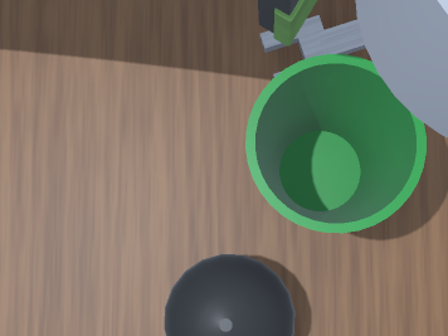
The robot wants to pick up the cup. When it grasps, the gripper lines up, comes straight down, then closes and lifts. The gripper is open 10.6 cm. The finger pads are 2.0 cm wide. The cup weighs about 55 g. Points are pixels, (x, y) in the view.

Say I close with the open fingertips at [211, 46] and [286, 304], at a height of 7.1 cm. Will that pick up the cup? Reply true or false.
false
